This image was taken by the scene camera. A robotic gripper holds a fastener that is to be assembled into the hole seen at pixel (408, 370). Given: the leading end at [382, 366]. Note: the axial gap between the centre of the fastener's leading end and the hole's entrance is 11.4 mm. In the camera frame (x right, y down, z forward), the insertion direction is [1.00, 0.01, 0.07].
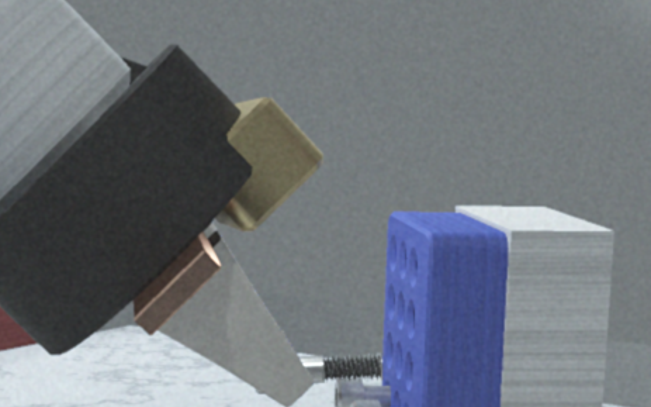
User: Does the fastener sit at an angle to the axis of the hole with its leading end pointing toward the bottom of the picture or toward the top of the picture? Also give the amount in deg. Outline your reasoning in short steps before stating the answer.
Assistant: Leading end at [382, 366]
20 mm back along its center line: [310, 369]
If it were straight, that would be at [311, 366]
The difference has a component of 3.7 px toward the bottom of the picture
At about 3.57 px/mm, that's 3.7 / 3.57 = 1.0 mm
Its back end leans asin(1.0 / 20) = 3° that way, so its leading end points toward the top of the picture
Final answer: up, 3°
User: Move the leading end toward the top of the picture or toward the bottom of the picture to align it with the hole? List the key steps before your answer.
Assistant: Leading end at [382, 366], hole at [408, 370]
Gap along the axis ≈ 11.4 mm
Pushed straight in, it lands at [422, 366]
Its miss has a component of 4.3 px toward the top of the picture
Scale that way ≈ 3.49 px/mm
Offset = 4.3 / 3.49 = 1.2 mm
Final answer: down
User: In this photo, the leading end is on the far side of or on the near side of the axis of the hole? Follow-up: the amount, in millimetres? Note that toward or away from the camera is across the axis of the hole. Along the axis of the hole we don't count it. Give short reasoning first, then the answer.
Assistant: Leading end at [382, 366], hole at [408, 370]
Gap along the axis ≈ 11.4 mm
Pushed straight in, it lands at [422, 366]
Its miss has a component of 13.5 px to the near side
Scale that way ≈ 0.72 px/mm
Offset = 13.5 / 0.72 = 18.8 mm
Final answer: near side, 18.8 mm
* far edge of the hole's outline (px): [405, 370]
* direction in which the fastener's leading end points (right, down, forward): [1.00, -0.05, -0.06]
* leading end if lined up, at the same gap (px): [370, 370]
